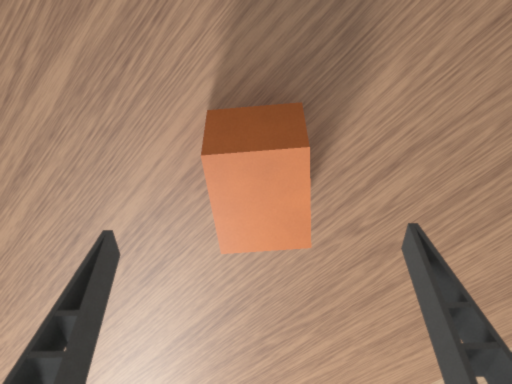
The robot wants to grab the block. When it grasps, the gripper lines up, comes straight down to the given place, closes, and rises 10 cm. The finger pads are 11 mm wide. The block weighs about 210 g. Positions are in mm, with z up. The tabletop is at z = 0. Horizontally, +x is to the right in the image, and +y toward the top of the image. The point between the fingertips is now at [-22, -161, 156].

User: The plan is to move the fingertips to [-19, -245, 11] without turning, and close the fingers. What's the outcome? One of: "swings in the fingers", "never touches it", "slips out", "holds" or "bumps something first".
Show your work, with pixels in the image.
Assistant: Open fingertips: [194, 169] and [327, 165]
Their height above the table: 11 mm
Way in: clear.
The fingers overlap it by 38 mm from their tips.
Width at the pads: 60 mm
Once gripped, the pads press on it head-on.
Weight: about 210 g
Center of mass: [260, 180], 0 mm horizontally from the middle of where it's gripped
The pads can hold that.
Answer: holds

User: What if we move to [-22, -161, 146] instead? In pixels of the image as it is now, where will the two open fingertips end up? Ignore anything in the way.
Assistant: [124, 219] and [396, 213]

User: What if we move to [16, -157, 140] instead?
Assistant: [240, 198] and [509, 192]

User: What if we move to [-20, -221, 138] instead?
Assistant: [158, 306] and [368, 301]

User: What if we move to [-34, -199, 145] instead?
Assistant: [111, 287] and [344, 282]

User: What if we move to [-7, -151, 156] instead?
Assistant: [160, 218] and [462, 211]

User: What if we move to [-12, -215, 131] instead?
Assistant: [177, 286] and [386, 281]

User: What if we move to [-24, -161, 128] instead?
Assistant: [129, 183] and [378, 177]
